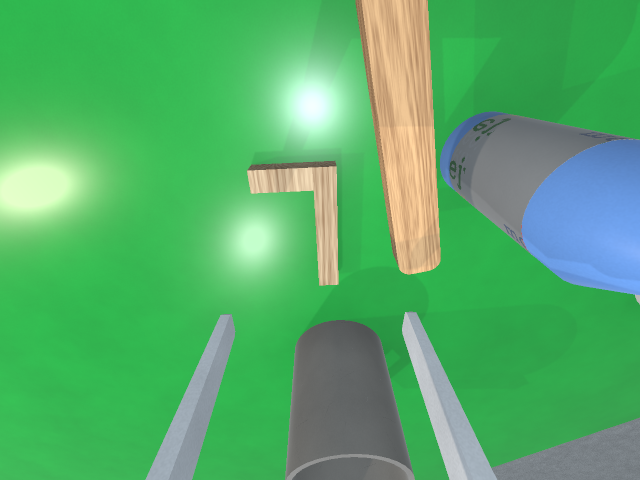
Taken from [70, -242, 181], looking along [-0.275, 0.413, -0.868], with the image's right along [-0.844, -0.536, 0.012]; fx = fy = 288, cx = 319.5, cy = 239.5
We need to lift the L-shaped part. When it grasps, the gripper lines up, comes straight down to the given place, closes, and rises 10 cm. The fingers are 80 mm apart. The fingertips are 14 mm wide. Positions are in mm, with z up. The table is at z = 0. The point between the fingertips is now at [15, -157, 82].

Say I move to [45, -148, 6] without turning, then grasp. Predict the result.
A finger hits the L-shaped part on the way in.

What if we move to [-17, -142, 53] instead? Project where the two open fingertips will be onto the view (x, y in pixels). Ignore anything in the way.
[283, 324] and [414, 322]

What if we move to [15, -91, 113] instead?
[158, 460] and [328, 457]

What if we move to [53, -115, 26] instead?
[174, 276] and [295, 275]

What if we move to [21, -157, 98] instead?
[211, 346] and [403, 343]

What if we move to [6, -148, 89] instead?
[239, 354] and [409, 351]

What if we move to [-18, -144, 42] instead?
[288, 309] and [413, 307]

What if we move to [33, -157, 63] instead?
[208, 281] and [366, 279]
